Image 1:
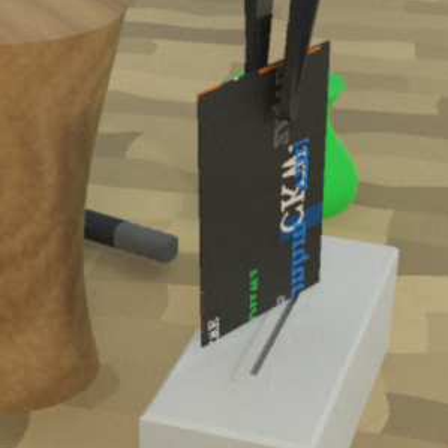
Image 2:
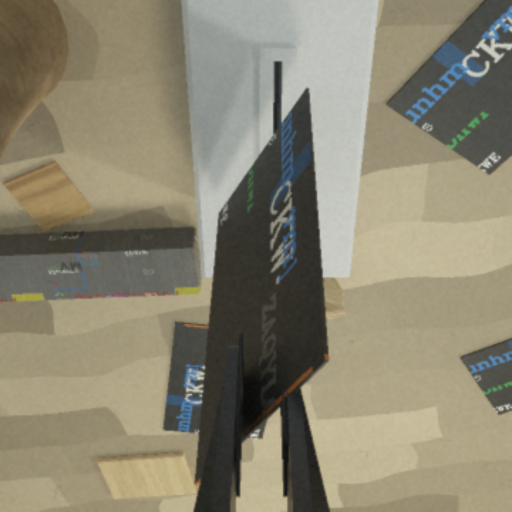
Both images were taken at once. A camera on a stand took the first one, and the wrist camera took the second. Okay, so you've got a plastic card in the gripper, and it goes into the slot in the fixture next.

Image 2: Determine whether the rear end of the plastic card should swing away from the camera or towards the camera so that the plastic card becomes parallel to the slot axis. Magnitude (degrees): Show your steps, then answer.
If it were straight, the plastic card would be seen about 35° from end-on
It's seen about 39° from end-on
Its rear end leans 39 - 35 = 4° away from the camera, so its tip points towards the camera
Answer: towards, 4 degrees

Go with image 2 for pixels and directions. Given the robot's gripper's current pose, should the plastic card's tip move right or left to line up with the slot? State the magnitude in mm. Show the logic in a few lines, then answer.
Tip at (260, 155), slot at (276, 145)
Gap along the axis ≈ 5.5 mm
Pushed straight in, it lands at (260, 144)
Its miss has a component of 16.5 px left
Scale that way ≈ 3.33 px/mm
Offset = 16.5 / 3.33 = 5.0 mm
Answer: right, 5.0 mm

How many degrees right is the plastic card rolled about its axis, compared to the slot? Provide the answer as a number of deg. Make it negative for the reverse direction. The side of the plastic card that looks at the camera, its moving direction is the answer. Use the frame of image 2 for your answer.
29

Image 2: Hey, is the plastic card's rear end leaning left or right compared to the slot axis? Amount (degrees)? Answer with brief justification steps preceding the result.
Tip at (260, 155)
50 mm back along its center line: (257, 288)
If it were straight, that would be at (260, 276)
The difference has a component of 3.1 px left
At about 4.25 px/mm, that's 3.1 / 4.25 = 0.7 mm
Its rear end leans asin(0.7 / 50) = 1° that way, so its tip points right
Answer: left, 1 degree

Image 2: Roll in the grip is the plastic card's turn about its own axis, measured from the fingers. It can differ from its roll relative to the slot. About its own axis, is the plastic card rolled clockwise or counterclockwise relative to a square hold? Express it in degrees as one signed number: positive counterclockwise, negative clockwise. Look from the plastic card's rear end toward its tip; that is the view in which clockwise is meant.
-29

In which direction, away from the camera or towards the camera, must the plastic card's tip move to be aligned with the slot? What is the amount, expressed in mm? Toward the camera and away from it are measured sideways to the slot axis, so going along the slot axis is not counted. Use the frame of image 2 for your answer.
away, 0.2 mm
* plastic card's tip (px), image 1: (262, 313)
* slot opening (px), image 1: (276, 331)
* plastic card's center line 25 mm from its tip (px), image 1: (263, 247)
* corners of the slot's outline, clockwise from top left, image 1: (293, 291), (300, 292), (256, 375), (248, 374)
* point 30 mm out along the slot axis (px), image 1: (281, 249)
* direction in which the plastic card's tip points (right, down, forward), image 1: [0.00, 0.83, 0.56]
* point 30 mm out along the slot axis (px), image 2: (279, 208)
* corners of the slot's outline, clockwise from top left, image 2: (273, 61), (282, 61), (279, 216), (272, 216)
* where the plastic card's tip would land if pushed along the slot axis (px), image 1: (261, 328)

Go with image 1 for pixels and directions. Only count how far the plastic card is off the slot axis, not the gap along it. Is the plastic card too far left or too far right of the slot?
left

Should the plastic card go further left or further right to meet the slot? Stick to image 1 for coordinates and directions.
right
